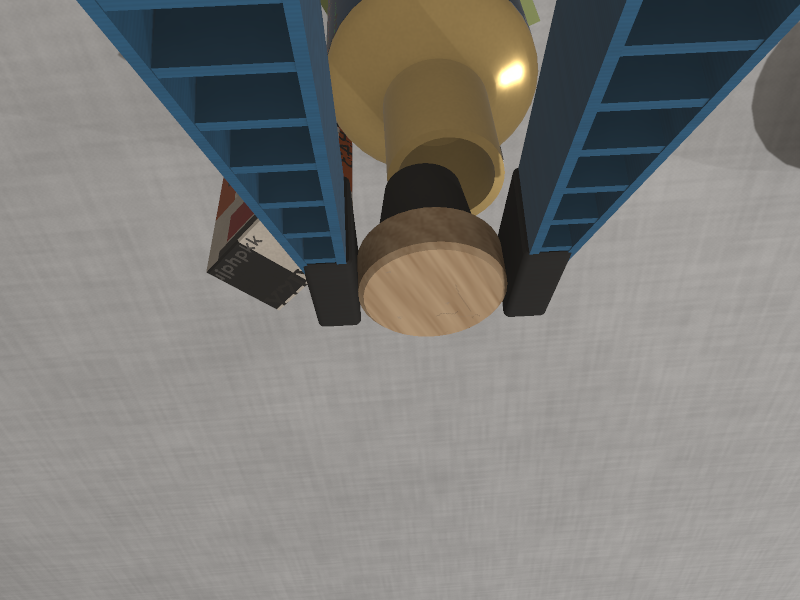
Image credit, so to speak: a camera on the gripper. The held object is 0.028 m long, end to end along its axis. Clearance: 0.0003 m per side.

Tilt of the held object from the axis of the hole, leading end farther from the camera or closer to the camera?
closer

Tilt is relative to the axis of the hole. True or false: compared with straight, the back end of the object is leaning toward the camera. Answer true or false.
false

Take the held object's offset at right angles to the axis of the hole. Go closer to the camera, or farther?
Closer.

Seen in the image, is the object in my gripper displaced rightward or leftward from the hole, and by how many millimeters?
Leftward, 5.3 mm

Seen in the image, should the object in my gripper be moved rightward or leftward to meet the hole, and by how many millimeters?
Rightward, 5.3 mm

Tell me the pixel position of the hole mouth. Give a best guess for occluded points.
[446, 178]

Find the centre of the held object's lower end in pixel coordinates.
[422, 191]

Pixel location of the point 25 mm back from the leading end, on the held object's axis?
[431, 282]

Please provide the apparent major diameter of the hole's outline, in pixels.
98 px

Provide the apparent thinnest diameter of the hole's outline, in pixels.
78 px

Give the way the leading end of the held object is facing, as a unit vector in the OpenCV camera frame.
[-0.05, -0.79, 0.62]

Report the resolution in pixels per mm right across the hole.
4.7

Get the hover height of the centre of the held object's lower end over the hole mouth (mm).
2.4 mm

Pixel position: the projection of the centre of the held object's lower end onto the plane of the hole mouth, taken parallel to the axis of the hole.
[421, 185]
